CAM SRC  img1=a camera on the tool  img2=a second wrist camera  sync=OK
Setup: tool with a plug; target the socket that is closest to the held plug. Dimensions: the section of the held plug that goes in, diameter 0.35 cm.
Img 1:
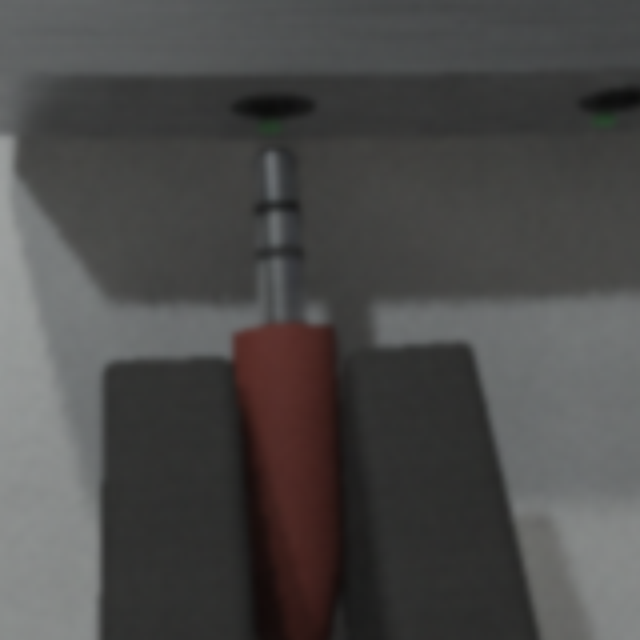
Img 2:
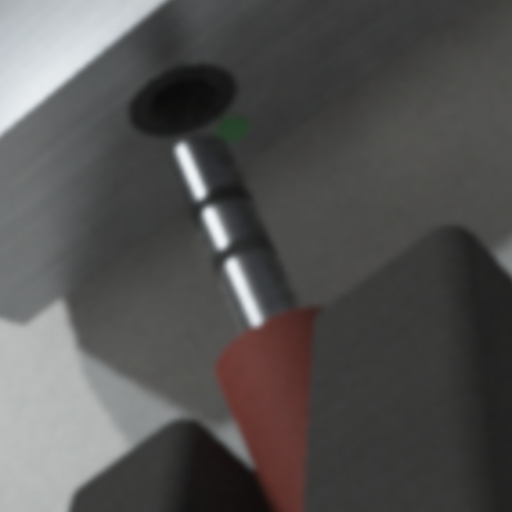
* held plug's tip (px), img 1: [274, 151]
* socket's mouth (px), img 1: [273, 106]
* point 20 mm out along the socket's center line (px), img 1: [273, 362]
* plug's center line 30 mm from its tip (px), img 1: [292, 545]
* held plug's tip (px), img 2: [196, 148]
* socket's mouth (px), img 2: [182, 101]
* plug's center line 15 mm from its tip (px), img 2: [291, 364]
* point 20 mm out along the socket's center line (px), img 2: [291, 392]
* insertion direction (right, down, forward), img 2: [-0.34, -0.83, 0.43]
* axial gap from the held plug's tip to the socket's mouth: 3.8 mm
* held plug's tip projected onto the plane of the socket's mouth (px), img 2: [177, 98]
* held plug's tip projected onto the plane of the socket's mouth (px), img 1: [274, 104]

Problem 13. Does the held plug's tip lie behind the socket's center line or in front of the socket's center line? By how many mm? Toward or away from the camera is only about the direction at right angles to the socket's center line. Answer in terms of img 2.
in front, 0.4 mm

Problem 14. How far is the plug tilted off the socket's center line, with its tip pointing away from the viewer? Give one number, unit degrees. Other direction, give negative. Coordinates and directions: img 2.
1

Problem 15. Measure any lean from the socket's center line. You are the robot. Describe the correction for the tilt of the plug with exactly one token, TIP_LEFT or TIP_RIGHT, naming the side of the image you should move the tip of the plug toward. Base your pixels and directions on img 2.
TIP_RIGHT

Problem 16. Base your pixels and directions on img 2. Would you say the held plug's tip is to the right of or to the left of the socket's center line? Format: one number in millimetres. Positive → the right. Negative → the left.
-0.2

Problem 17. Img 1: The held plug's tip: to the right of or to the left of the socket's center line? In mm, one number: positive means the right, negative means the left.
0.0
